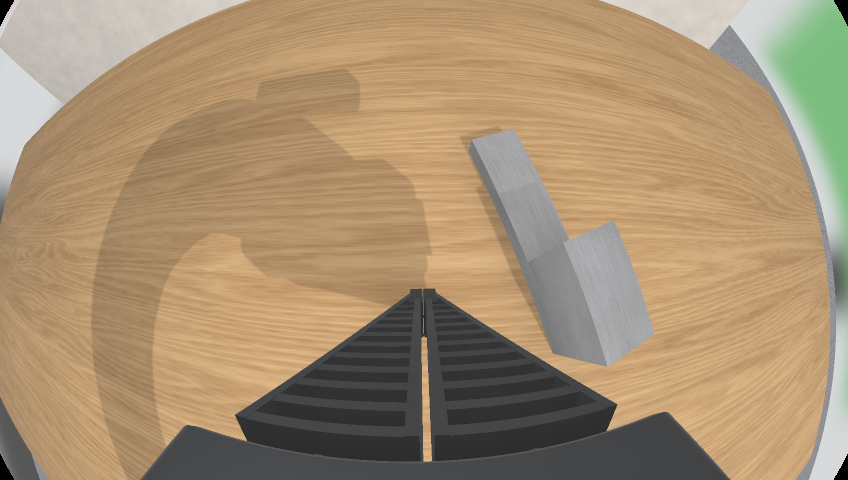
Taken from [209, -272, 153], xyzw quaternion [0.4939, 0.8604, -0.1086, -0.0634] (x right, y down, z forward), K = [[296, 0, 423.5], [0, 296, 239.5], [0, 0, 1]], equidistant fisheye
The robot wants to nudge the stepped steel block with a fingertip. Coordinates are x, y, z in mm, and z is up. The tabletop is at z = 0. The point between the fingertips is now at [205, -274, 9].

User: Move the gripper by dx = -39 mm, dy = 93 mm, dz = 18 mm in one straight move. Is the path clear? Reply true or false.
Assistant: false
